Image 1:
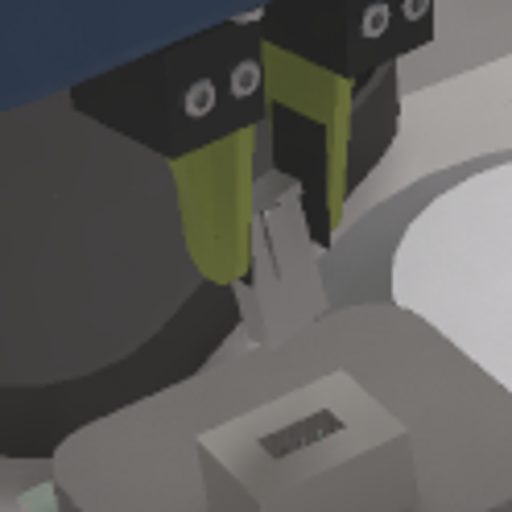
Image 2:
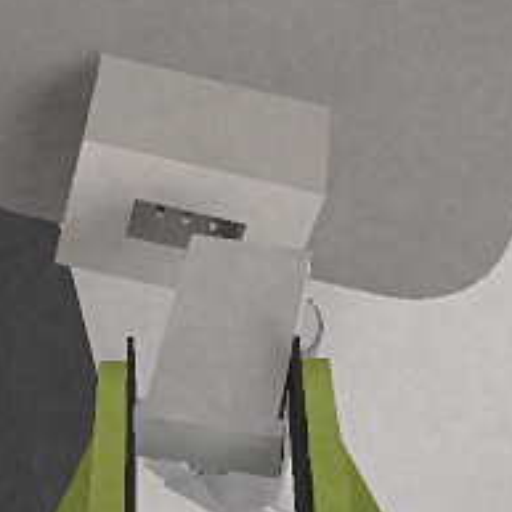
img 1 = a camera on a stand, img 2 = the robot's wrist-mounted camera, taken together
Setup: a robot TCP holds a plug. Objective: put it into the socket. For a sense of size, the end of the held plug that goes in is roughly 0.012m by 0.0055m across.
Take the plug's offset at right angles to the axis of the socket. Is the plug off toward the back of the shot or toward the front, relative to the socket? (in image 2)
Toward the front
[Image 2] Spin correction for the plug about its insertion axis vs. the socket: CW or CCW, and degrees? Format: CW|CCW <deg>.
CW 13
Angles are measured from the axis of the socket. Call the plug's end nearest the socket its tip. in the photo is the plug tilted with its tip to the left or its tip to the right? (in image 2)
right
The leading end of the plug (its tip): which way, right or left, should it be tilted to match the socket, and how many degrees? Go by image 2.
Left, 5°
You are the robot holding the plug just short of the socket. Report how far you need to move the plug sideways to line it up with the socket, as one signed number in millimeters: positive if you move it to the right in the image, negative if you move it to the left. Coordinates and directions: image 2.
-7.3 mm
